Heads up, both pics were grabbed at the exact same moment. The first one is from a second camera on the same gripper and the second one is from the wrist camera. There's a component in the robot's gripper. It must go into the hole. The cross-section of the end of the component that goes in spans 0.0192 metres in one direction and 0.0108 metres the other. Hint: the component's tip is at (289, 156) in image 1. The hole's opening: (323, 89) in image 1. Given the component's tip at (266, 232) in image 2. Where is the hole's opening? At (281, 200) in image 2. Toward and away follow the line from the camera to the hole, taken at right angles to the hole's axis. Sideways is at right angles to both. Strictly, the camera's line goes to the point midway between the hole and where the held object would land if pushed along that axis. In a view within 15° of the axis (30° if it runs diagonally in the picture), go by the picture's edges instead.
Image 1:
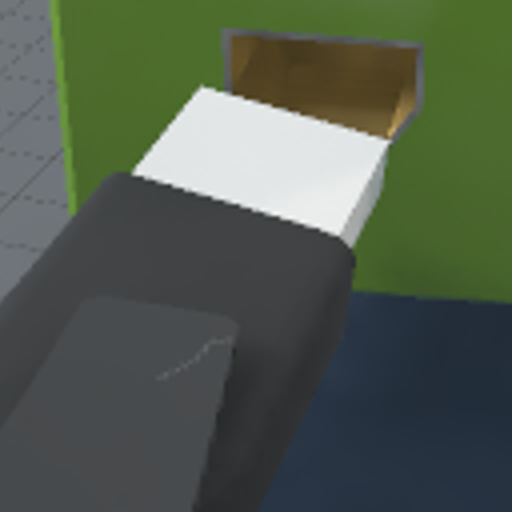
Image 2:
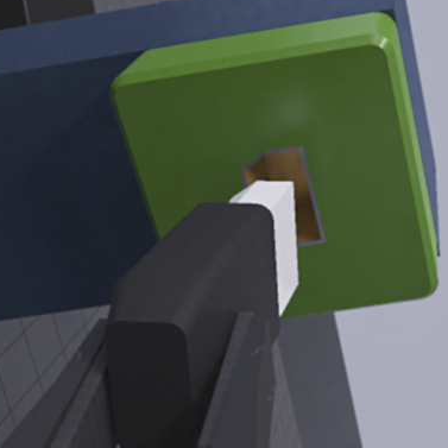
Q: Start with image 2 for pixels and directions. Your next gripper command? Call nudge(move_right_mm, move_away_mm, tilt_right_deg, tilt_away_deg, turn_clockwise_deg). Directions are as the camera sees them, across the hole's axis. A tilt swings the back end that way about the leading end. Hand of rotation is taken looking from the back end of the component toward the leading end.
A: nudge(0.8, 0.4, 8, 5, -9)
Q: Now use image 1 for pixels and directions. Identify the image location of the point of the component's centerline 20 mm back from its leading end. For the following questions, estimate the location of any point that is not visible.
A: (206, 286)
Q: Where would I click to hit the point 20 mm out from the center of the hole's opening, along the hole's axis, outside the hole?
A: (282, 189)
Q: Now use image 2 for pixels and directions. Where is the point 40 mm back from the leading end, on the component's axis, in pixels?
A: (176, 354)
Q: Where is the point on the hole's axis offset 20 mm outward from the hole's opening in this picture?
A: (262, 255)
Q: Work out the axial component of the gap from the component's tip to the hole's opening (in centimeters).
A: 1.33 cm
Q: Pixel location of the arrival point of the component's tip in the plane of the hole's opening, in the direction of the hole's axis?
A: (278, 197)
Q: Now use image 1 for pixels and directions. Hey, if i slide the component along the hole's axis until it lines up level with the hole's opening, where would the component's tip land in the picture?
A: (316, 92)
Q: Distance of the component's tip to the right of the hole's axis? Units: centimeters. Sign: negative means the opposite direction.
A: -0.05
